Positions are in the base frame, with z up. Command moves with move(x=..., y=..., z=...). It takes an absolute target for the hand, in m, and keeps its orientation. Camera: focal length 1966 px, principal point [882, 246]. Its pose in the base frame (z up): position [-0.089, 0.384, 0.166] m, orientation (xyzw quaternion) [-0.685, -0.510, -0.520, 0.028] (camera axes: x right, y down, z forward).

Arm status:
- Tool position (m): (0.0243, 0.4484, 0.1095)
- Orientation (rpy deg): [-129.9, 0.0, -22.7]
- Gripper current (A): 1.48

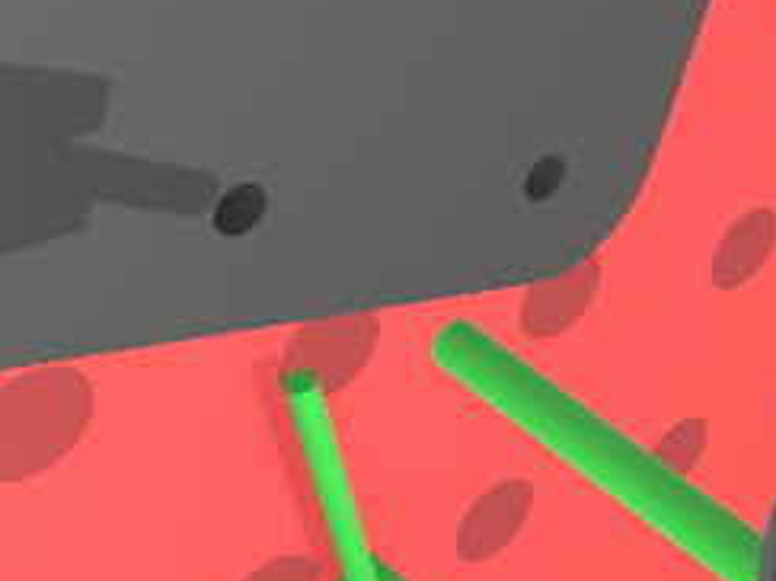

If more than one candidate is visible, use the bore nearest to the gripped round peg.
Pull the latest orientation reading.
[-129.9, 0.0, -22.7]
